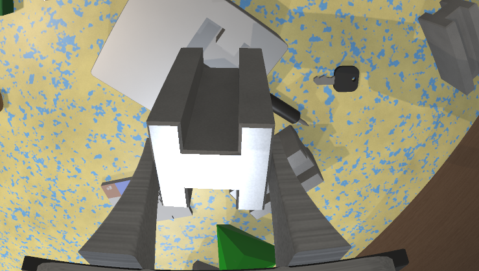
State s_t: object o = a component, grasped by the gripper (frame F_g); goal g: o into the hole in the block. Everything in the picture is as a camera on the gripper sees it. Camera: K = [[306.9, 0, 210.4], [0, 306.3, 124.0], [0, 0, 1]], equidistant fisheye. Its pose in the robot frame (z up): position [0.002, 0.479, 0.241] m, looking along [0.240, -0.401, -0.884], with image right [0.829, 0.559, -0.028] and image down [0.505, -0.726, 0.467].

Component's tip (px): [221, 82]
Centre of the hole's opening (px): [215, 62]
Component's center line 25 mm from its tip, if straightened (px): [221, 100]
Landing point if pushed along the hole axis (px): [221, 60]
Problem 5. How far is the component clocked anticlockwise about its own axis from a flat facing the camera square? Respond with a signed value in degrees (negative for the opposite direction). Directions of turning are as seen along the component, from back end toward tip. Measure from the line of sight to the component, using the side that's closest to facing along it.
6
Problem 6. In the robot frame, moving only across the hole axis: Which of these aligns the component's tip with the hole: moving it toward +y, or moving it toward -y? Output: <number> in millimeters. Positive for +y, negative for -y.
-3.3
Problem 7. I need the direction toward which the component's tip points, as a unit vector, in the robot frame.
[-0.02, 0.12, -0.99]
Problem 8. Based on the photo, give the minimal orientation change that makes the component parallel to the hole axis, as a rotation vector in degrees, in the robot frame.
[-7, -1, 0]
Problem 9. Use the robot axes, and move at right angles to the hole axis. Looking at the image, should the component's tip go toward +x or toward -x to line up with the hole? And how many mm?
2.3 mm -x
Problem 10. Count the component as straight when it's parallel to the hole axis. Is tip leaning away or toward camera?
toward
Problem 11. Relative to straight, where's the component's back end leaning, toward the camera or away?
It's leaning away from the camera.
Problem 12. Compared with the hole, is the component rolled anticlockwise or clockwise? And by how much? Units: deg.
35° anticlockwise
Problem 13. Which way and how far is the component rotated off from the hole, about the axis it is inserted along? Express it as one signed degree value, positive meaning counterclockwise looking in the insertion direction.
+35°
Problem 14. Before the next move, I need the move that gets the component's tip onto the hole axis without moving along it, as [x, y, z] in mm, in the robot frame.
[-2.3, -3.3, 0.0]
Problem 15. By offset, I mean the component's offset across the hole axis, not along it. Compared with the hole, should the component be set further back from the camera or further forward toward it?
Further back
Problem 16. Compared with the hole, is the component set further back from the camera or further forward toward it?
Further forward
